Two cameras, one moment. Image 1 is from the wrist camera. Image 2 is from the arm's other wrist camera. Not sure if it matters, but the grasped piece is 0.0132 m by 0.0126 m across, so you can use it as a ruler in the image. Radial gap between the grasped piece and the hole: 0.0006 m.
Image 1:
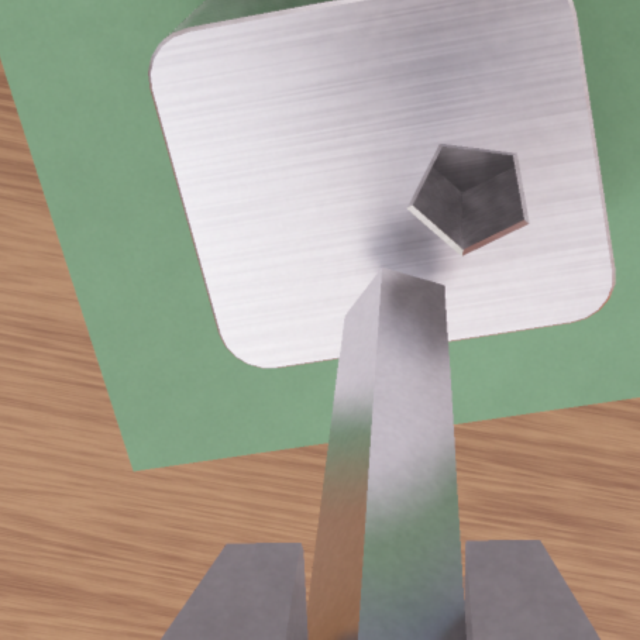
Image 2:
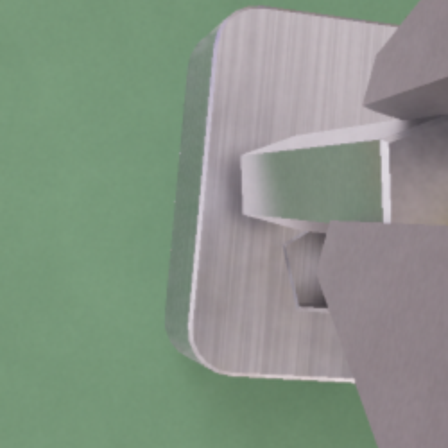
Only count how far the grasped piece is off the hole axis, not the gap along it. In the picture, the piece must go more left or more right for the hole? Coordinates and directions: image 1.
More right

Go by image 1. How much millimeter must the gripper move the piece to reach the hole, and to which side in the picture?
8 mm to the right

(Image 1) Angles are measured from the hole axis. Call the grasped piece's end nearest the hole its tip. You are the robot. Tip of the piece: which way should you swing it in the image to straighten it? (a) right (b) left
a

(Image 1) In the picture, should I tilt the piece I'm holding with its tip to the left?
No

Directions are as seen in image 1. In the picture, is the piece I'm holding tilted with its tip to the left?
Yes

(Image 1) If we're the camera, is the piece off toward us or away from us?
away from us

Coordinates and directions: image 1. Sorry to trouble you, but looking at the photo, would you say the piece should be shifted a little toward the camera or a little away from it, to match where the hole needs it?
toward

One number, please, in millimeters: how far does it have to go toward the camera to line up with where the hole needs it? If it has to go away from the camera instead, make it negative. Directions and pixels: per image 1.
+13 mm

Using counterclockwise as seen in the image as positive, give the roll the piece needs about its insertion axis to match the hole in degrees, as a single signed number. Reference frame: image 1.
10

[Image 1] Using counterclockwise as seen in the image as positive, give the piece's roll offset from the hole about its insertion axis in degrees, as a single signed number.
-10

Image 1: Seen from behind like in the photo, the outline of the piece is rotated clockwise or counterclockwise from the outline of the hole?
clockwise
